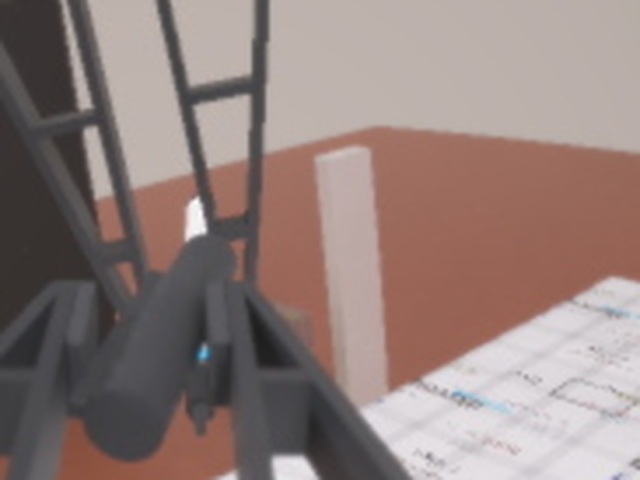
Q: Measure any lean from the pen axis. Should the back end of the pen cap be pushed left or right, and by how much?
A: Right, 11°
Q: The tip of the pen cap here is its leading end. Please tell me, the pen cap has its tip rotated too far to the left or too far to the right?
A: Too far to the right.
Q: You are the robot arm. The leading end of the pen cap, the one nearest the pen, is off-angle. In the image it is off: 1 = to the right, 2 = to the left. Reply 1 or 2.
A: 1
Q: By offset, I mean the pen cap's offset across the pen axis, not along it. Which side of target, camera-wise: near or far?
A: Near.
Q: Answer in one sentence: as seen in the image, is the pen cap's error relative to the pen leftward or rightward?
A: Its error is rightward.
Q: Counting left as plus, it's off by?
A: -1 mm
